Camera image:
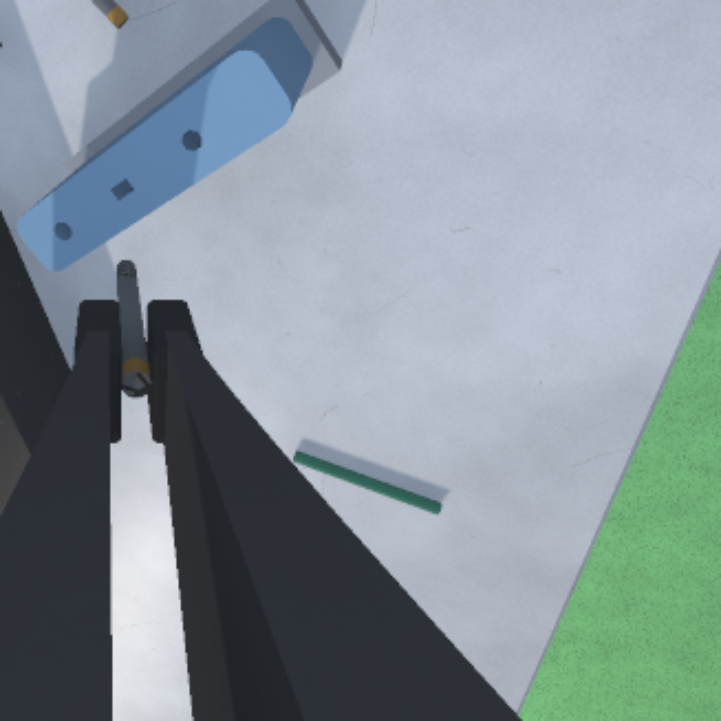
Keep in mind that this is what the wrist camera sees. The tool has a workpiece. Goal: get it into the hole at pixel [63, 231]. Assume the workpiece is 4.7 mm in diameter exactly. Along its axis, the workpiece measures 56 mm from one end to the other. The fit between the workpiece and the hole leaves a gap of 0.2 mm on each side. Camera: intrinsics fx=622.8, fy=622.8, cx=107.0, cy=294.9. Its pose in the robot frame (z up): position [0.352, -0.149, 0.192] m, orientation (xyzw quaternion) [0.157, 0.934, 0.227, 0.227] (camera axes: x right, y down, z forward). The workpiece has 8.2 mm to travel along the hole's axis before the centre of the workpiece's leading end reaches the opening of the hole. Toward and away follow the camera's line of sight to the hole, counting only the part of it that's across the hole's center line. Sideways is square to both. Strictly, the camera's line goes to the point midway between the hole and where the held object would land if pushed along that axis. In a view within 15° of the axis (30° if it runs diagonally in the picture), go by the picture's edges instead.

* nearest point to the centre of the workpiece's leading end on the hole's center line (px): [49, 245]
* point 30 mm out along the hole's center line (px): [7, 287]
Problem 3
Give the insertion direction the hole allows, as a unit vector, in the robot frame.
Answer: [0.00, 0.00, -1.00]
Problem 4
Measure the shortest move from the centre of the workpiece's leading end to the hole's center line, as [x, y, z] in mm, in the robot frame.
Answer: [17.1, -11.1, 0.0]
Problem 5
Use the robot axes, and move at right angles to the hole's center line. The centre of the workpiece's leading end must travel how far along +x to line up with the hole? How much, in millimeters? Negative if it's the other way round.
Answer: 17.1
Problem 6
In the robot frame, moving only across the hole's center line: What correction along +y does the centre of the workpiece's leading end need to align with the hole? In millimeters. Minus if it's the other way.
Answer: -11.1
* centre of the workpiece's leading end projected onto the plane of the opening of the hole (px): [136, 253]
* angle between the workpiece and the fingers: 0°
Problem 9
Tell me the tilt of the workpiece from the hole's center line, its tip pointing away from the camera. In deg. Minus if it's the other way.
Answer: 21
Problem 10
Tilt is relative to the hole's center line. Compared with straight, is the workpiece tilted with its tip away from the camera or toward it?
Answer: It's tilted with its tip away from the camera.
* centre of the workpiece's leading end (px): [126, 269]
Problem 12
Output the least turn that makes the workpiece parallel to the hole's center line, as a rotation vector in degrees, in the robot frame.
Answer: [-1, 23, 0]
